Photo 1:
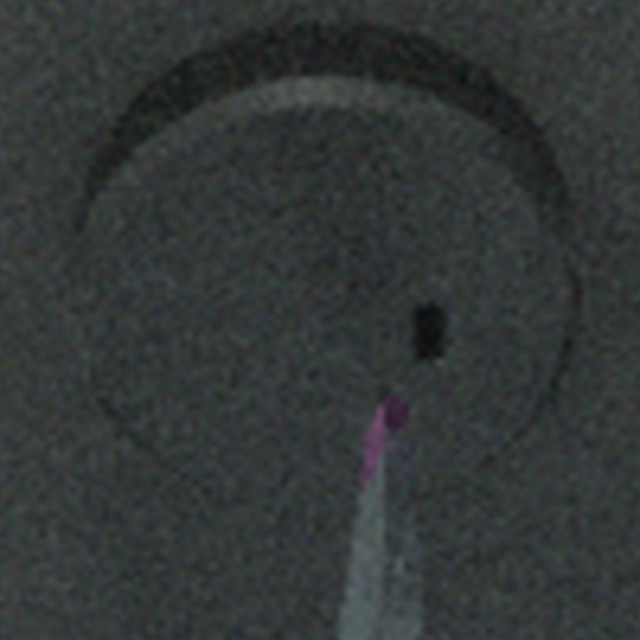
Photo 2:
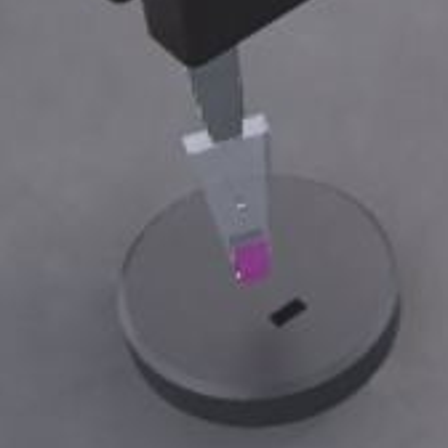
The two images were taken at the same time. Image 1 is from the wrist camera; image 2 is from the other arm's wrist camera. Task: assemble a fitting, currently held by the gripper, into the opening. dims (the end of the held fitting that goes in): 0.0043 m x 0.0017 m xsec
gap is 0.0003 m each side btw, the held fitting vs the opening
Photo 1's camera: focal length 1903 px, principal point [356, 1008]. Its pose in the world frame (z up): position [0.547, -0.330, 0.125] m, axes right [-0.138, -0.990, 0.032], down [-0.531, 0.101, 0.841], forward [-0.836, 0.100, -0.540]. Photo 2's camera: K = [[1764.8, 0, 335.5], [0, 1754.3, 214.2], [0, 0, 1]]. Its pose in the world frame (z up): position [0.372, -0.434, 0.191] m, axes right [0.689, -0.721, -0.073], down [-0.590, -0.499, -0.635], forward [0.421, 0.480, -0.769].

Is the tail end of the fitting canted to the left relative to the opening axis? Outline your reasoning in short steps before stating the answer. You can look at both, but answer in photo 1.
Tip at [386, 411]
20 mm back along its center line: [378, 608]
If it were straight, that would be at [398, 612]
The difference has a component of 20.2 px to the left
At about 14.98 px/mm, that's 20.2 / 14.98 = 1.3 mm
Its tail end leans asin(1.3 / 20) = 4° that way, so its tip points to the right
Answer: yes

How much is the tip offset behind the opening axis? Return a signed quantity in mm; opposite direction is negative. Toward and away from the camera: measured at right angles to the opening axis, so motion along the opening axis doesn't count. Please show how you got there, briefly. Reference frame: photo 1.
Photo 1: tip at [386, 411], opening at [428, 333]
Photo 2: tip at [255, 278], opening at [287, 312]
Let g be the gap along the axis, d the offset away from photo 1's camera, and s the offset to the right in photo 1
s ≈ -3.4 mm
In photo 1 it looks 5.0 mm out along the axis: 0.62 g + 0.79 d + 0.01 s = 5.0
In photo 2 it looks 5.0 mm out along the axis: 0.6 g - 0.46 d - 0.66 s = 5.0
Solving: g = 5.9 mm, d = 1.7 mm
Answer: 1.7

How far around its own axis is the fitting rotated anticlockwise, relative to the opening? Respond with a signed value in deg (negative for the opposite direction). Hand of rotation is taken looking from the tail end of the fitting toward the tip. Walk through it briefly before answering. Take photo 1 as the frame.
Across its tip, its midline runs from [379, 409] to [394, 414]
Matched to the opening, that would run from [378, 411] to [394, 411]
So it's rolled about 21° clockwise
Answer: -21
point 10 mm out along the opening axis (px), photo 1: [435, 425]
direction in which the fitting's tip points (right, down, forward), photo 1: [0.04, -0.83, 0.56]
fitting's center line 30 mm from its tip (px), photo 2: [220, 107]
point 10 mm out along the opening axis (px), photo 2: [280, 264]
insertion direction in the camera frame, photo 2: [0.07, 0.63, 0.77]
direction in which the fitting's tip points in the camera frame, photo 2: [0.10, 0.68, 0.72]
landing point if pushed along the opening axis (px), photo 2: [260, 305]
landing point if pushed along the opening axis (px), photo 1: [383, 358]
